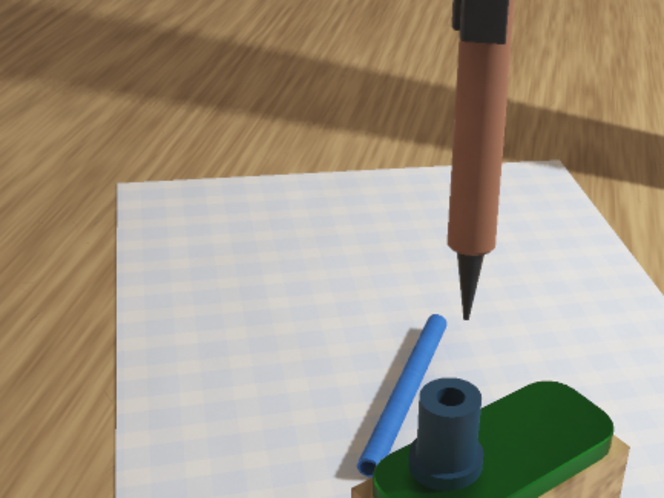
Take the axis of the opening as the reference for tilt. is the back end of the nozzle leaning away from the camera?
yes

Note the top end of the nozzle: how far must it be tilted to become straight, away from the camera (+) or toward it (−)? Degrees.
-12°

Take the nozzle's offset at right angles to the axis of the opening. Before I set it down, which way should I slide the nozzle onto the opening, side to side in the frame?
Left

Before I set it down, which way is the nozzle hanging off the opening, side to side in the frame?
Right
